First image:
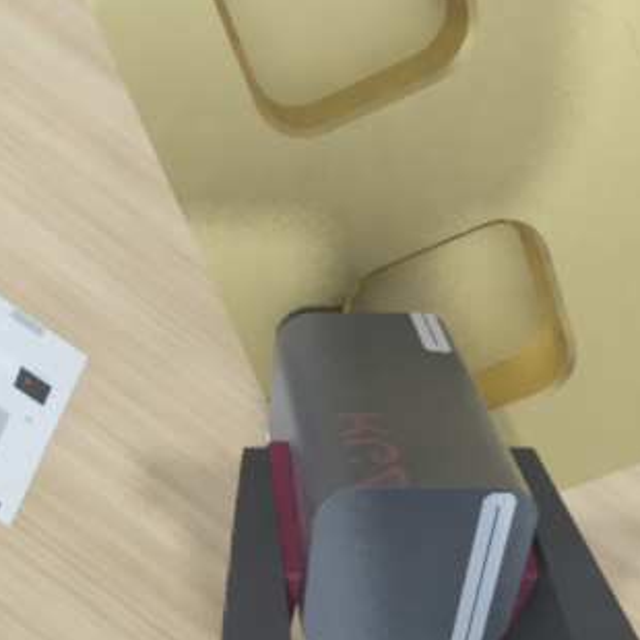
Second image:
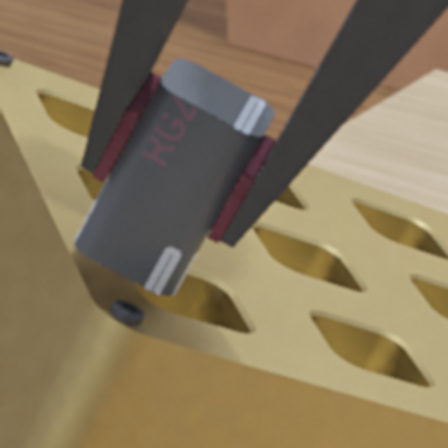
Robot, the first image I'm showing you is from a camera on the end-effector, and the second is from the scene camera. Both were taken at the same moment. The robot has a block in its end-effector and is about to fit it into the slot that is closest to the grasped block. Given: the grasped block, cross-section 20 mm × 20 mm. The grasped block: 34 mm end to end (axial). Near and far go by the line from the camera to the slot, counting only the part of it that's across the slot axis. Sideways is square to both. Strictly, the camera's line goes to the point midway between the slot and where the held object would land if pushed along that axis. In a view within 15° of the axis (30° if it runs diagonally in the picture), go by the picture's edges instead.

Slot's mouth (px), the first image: (460, 337)
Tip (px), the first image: (355, 390)
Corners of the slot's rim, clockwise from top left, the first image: (337, 292), (529, 211), (579, 380), (399, 449)
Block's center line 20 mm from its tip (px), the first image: (386, 487)
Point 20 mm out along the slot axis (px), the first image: (501, 412)
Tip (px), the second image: (132, 254)
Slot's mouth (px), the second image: (189, 292)
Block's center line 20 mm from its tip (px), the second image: (182, 164)
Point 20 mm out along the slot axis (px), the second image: (236, 199)
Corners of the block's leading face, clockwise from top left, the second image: (95, 209), (192, 261), (171, 302), (68, 247)
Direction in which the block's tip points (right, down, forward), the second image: [-0.51, 0.81, 0.28]
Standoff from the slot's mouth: 3.6 mm
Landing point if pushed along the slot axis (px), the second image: (123, 271)
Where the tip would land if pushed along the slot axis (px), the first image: (351, 377)

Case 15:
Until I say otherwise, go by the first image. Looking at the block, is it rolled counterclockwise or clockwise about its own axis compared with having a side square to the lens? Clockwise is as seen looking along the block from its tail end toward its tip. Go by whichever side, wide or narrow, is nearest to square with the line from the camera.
Clockwise

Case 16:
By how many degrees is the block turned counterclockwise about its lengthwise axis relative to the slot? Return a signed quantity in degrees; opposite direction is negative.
-26

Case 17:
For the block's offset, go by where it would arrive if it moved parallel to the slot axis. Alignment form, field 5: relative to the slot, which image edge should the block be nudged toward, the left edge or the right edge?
Right edge

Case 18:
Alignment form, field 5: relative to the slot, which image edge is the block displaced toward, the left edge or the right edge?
Left edge

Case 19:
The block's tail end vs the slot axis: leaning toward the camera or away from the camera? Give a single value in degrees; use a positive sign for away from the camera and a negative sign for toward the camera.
6

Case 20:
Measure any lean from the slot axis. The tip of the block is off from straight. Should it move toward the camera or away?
away

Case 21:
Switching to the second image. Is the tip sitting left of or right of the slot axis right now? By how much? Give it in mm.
12.2 mm left
